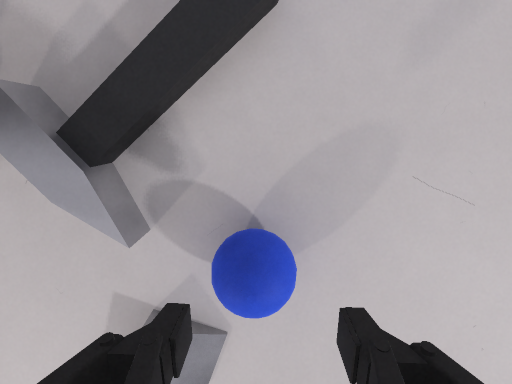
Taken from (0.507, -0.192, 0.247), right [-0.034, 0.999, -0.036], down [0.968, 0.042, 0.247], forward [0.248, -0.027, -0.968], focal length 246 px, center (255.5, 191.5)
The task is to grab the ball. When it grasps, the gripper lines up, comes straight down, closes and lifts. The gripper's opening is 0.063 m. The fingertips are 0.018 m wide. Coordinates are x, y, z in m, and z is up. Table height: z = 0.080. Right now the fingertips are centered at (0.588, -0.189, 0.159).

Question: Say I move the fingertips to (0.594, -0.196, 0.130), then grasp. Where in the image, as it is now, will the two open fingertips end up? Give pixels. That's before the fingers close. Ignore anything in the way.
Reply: (194, 290) and (308, 292)

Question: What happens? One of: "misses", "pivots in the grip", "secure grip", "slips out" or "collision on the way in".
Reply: slips out
